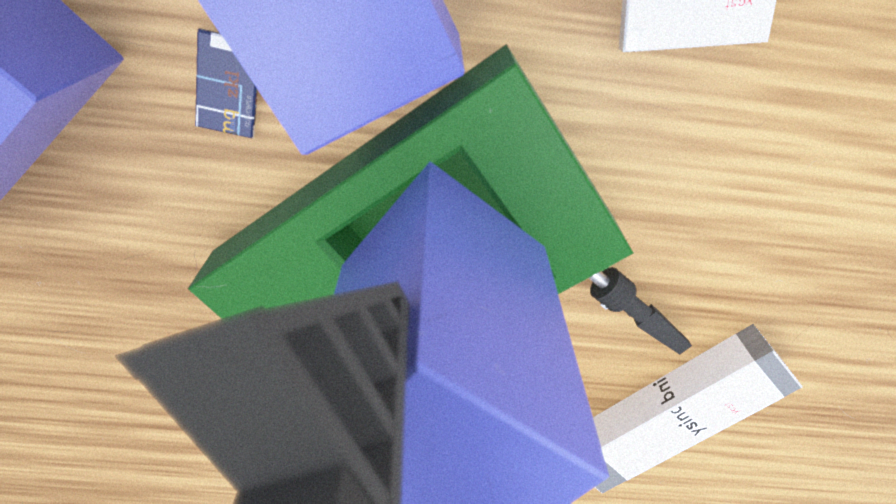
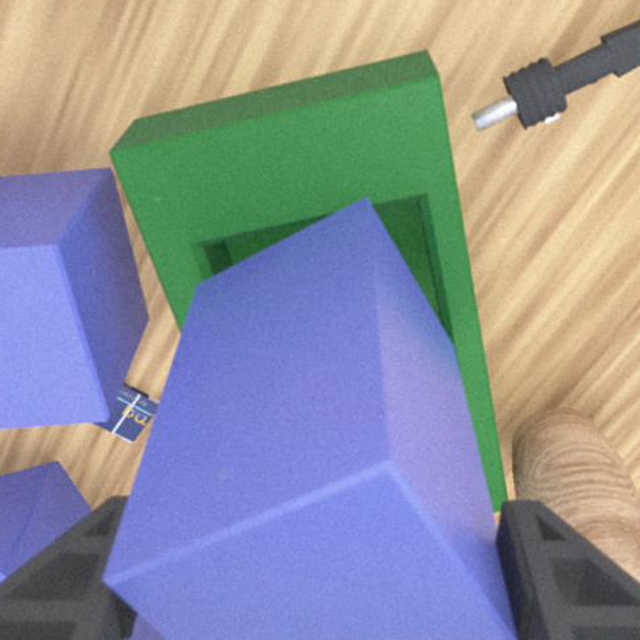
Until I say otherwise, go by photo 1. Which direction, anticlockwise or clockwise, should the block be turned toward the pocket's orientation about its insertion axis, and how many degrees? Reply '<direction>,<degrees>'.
clockwise,16

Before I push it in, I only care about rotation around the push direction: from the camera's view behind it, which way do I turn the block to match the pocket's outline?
Clockwise

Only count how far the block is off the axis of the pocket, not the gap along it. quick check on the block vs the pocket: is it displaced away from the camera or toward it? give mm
toward the camera, 2 mm

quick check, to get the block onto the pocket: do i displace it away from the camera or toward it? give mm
away from the camera, 2 mm

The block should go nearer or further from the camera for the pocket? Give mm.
Further, 2 mm.

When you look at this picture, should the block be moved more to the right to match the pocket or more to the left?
left

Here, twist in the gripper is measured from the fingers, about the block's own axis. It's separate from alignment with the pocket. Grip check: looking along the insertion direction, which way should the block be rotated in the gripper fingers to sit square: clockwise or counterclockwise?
Clockwise
